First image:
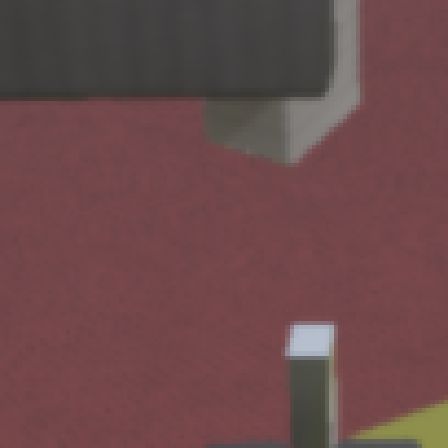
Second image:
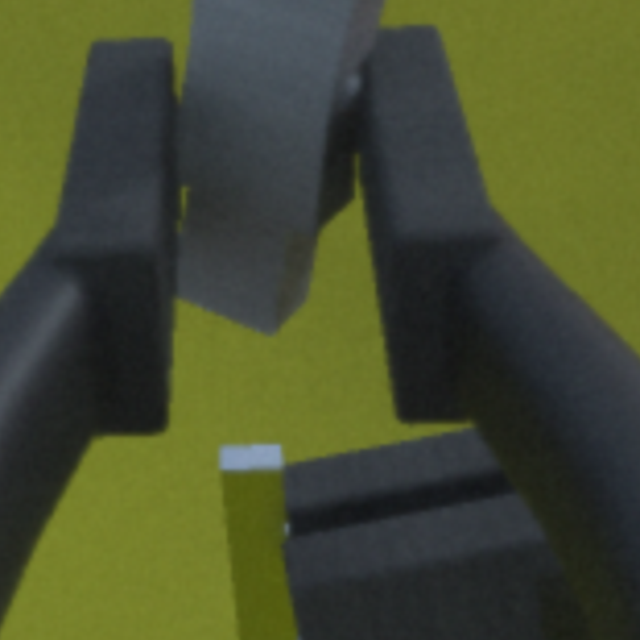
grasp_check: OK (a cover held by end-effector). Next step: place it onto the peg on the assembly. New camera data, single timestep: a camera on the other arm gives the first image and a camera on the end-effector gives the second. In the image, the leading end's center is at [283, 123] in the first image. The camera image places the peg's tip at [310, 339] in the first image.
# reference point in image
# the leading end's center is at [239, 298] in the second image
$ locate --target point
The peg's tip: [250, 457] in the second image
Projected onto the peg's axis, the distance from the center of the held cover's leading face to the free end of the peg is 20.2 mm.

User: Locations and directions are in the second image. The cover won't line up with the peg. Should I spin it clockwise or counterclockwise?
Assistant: Spin it 28° counterclockwise.
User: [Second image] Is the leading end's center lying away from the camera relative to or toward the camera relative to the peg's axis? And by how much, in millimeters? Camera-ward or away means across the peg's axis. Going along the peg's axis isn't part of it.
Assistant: Toward, 1.6 mm
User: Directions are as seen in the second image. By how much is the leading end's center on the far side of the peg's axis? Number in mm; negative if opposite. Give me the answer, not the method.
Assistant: -1.6
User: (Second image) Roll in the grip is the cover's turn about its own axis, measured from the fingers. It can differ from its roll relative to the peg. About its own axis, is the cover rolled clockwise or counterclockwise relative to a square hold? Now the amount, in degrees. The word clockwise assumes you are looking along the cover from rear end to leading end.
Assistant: Clockwise, 28 degrees
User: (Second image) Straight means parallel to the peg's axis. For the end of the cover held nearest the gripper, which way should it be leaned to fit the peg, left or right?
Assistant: left
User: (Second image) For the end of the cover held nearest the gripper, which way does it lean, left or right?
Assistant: right
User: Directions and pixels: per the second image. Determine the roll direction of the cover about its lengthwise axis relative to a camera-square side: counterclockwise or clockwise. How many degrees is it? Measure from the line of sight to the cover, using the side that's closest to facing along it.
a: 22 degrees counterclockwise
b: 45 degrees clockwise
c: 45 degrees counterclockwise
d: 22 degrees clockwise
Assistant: d
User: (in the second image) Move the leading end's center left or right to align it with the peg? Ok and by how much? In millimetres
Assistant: Left, 0.5 mm
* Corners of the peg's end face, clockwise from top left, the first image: [293, 324], [333, 324], [328, 355], [287, 355]
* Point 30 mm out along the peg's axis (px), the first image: [299, 4]
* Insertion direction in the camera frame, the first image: [0.03, 0.89, 0.45]
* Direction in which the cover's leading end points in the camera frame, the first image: [0.04, 0.77, 0.64]
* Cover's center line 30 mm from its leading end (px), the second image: [285, 19]
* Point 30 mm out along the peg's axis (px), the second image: [225, 204]
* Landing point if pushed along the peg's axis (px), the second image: [256, 466]
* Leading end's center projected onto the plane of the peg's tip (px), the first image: [292, 342]
